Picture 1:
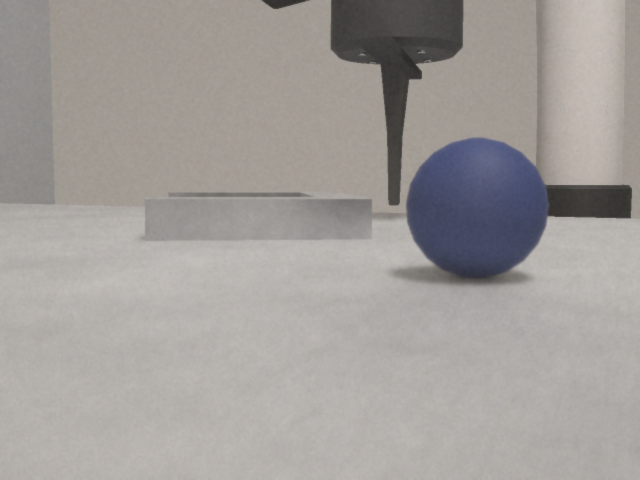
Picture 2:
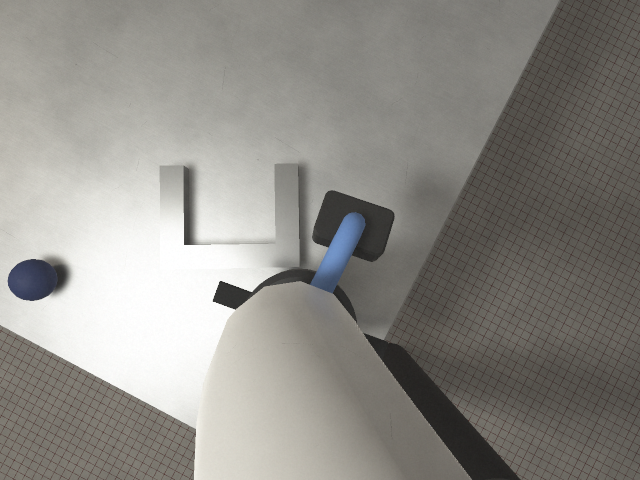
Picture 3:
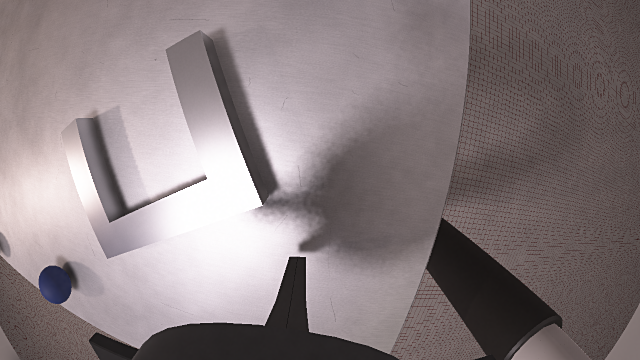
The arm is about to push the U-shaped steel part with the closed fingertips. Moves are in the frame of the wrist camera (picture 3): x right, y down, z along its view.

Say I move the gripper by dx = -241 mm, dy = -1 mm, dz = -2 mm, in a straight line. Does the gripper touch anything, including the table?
Yes.

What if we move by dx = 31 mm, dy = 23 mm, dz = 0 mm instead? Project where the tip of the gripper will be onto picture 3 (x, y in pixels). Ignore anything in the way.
(350, 295)
